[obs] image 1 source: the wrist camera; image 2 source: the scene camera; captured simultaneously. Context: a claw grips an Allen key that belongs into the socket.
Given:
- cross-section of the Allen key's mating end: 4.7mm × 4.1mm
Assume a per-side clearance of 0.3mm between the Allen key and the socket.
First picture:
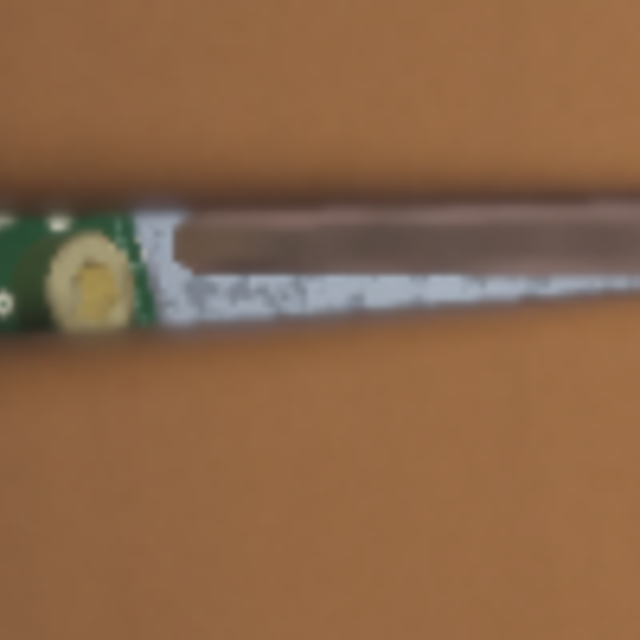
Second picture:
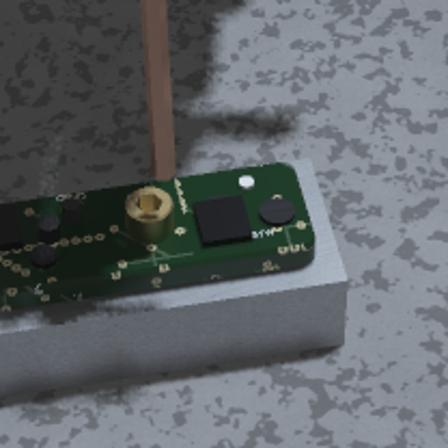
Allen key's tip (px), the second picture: x=164, y=174
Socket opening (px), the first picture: x=94, y=290
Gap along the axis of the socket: 11 mm

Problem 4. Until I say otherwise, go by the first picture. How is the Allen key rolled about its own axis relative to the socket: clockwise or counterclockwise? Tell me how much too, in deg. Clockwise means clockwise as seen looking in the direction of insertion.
Can't tell exactly from this view: somewhere between 33.0 degrees clockwise and 4.0 degrees clockwise. I'd look again from closer, or from another side.
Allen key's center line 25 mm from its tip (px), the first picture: x=375, y=241
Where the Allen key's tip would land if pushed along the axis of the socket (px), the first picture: x=116, y=249
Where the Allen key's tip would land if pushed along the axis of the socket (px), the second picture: x=164, y=213

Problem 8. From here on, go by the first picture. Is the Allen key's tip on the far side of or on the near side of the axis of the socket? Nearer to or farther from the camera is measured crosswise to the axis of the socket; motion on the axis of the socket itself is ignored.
Far side
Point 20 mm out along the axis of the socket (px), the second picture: x=147, y=129
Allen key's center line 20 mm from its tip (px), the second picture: x=158, y=91

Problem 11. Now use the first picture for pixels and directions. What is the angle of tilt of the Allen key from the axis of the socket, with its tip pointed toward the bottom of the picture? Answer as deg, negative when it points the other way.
-2.2
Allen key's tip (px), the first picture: x=190, y=243

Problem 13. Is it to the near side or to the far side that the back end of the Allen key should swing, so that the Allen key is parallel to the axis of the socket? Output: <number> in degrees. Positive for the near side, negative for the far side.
-4.9

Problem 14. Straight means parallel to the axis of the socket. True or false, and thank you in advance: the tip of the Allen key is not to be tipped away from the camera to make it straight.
True
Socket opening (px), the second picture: x=149, y=203
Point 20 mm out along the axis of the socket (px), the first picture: x=237, y=282

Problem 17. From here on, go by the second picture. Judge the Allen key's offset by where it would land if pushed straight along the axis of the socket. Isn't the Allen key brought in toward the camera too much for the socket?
Yes

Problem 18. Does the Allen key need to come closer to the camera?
No.
